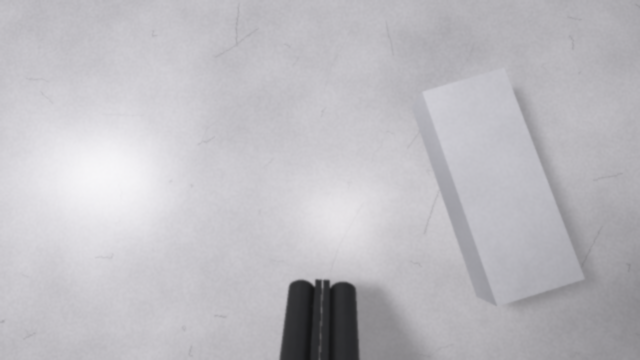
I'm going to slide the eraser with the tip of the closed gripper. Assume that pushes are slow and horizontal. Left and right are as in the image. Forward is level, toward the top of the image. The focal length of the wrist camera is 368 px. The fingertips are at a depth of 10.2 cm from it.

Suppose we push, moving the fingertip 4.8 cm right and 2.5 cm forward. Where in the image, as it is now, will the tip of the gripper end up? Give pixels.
(489, 209)

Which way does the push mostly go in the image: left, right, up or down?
right

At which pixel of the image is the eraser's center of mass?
(490, 184)

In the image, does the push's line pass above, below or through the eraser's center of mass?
Below it

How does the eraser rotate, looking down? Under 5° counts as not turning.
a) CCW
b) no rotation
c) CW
a
